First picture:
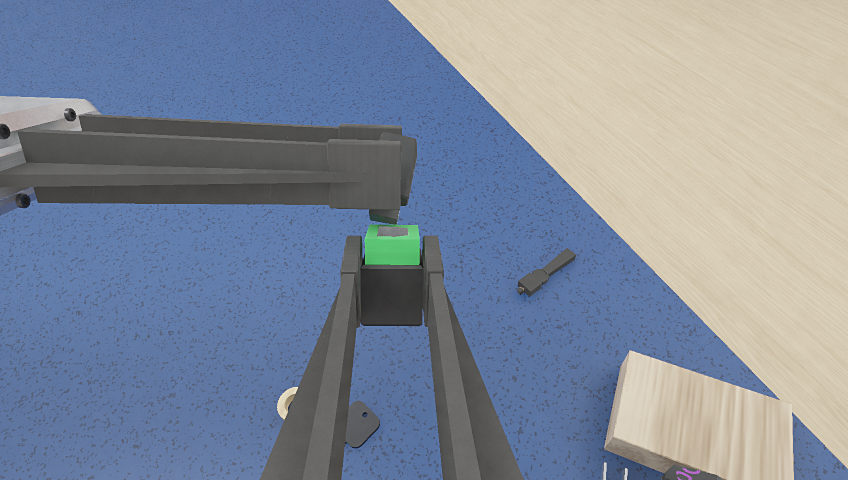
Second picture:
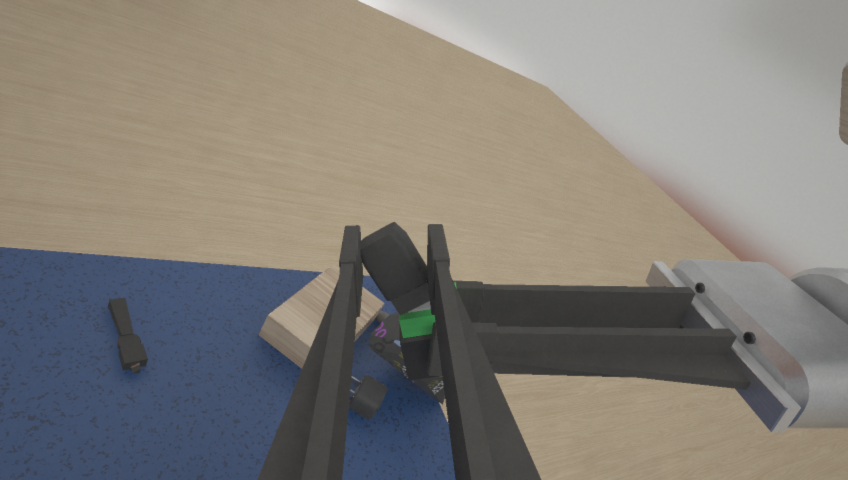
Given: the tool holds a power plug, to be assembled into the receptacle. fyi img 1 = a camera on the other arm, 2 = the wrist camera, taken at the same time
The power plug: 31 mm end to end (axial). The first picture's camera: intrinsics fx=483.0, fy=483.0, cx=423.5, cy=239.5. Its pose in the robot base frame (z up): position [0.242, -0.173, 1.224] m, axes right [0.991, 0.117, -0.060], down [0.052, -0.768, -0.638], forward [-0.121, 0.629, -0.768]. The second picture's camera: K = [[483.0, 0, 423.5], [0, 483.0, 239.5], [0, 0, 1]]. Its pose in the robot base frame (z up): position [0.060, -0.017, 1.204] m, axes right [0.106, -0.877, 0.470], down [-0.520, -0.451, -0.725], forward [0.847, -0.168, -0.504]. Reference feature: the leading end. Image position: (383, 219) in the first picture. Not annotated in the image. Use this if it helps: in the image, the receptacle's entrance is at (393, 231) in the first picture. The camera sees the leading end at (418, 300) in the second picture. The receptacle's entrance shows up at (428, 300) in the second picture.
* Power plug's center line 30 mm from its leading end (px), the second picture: (378, 236)
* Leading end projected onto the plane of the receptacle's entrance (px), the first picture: (383, 229)
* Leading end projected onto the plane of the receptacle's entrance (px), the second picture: (419, 307)
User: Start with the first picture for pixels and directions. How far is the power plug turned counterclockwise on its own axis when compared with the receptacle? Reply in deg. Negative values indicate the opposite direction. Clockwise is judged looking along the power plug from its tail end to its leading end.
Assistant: 0
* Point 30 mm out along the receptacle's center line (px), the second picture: (416, 235)
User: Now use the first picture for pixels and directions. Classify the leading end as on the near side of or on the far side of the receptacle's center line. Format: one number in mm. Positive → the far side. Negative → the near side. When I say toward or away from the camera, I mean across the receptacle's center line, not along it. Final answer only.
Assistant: 3.7
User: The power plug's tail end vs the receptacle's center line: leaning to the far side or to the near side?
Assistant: Far side
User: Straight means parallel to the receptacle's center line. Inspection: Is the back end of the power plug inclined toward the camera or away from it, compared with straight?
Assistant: The back end is inclined 20° away from the camera.
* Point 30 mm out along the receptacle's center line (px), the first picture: (393, 148)
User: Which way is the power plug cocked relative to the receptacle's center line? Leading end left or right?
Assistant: Left
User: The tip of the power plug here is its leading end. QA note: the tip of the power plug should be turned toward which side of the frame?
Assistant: Right
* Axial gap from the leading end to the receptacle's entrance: 3.6 mm
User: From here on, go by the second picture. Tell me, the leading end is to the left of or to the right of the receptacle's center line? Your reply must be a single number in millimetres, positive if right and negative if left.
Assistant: -3.8
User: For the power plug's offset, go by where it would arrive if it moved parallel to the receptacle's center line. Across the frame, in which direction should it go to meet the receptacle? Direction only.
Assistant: right
